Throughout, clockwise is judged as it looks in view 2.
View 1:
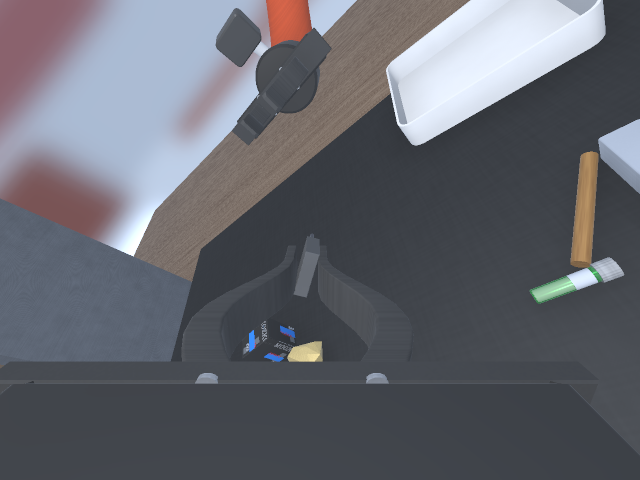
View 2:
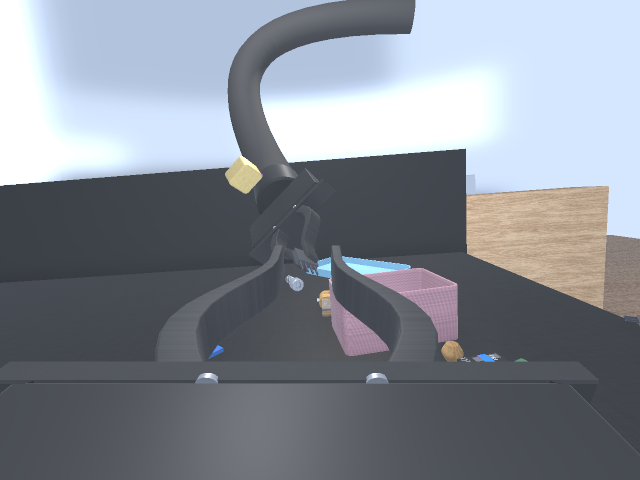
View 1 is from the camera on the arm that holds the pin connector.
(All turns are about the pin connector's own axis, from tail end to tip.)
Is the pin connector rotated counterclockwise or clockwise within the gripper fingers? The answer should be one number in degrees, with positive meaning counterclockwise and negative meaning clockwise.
16
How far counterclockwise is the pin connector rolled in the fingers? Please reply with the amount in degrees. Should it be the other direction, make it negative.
16
